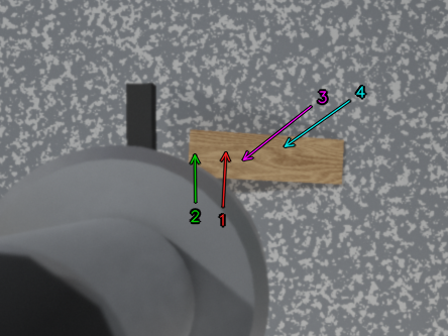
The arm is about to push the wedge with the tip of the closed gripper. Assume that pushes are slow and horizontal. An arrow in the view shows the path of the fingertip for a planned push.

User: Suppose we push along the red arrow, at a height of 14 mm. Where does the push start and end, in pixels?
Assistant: From (223, 206) to (225, 152)

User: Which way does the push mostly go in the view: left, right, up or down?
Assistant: up

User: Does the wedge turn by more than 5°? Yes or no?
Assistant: Yes
